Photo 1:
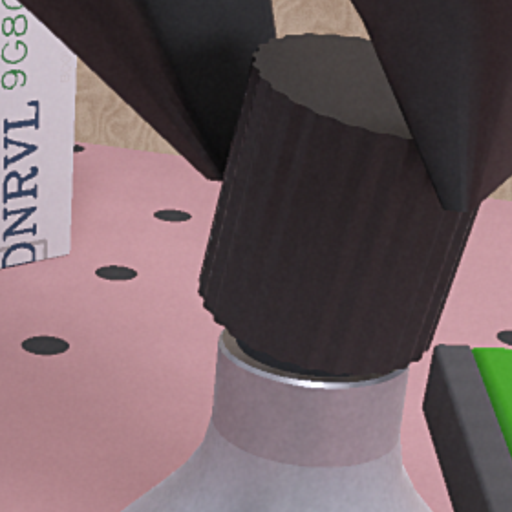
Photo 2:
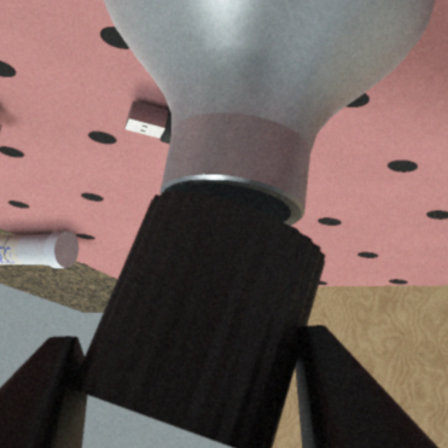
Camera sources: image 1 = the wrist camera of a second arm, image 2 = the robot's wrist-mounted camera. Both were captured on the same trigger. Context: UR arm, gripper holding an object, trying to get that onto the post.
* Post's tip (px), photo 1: (314, 343)
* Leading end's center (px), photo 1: (314, 308)
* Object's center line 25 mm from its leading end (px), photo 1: (378, 93)
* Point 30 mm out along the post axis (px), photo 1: (346, 68)
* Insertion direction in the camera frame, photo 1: [-0.04, 0.90, 0.44]
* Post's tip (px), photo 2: (231, 207)
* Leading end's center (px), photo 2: (237, 233)
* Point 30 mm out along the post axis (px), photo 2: (197, 436)
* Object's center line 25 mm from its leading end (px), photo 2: (172, 416)
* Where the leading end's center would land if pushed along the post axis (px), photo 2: (240, 210)
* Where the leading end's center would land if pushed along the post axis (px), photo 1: (311, 338)

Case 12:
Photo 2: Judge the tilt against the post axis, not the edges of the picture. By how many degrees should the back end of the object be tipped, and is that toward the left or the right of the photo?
11°, toward the right.

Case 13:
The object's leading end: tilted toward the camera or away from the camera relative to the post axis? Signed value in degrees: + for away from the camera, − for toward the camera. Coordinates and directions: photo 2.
-1

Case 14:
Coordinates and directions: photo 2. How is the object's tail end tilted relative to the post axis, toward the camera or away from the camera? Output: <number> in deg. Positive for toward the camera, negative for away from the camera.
-1

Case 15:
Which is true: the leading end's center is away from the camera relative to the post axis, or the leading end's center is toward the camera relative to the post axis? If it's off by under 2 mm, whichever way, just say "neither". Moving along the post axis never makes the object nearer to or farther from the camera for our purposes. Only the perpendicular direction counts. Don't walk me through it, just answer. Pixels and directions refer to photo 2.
neither

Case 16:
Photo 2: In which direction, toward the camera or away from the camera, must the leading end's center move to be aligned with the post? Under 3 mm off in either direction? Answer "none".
none

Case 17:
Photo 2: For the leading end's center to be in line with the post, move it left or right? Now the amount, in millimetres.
Left, 1.3 mm

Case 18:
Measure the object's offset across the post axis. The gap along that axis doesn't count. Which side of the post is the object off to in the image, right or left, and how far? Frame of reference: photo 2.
Right, 1.3 mm
